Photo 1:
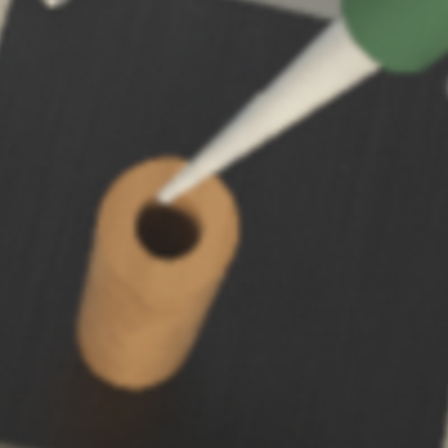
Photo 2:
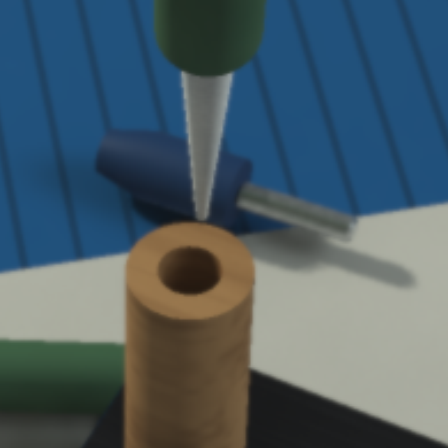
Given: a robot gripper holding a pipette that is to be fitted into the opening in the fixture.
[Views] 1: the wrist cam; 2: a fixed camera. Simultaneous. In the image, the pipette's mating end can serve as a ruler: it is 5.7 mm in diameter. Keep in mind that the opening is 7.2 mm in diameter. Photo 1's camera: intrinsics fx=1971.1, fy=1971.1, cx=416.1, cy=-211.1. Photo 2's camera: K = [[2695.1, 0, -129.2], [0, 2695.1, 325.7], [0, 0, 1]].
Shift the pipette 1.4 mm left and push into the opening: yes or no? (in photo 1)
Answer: No. That move goes the wrong way. Tilt the pipette's top 17.6 degrees left and 9.9 degrees towards the camera, pivoting on its tip. Move the pipette 1.4 mm right. Then slide it straight in.
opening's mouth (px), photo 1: (168, 226)
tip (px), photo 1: (164, 197)
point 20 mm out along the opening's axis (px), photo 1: (187, 170)
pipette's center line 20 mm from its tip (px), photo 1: (254, 125)
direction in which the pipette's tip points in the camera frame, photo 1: [-0.51, 0.48, 0.72]
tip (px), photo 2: (201, 215)
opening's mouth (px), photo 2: (189, 270)
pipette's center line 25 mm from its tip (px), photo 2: (205, 120)
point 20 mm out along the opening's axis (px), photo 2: (193, 144)
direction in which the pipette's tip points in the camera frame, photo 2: [0.10, 0.34, 0.93]
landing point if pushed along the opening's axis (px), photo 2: (200, 264)
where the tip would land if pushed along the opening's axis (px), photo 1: (157, 218)
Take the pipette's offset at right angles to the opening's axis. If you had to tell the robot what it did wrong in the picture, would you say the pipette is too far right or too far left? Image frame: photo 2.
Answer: I'd say it's too far right.
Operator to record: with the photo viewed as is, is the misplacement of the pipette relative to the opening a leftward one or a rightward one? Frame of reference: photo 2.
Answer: Rightward
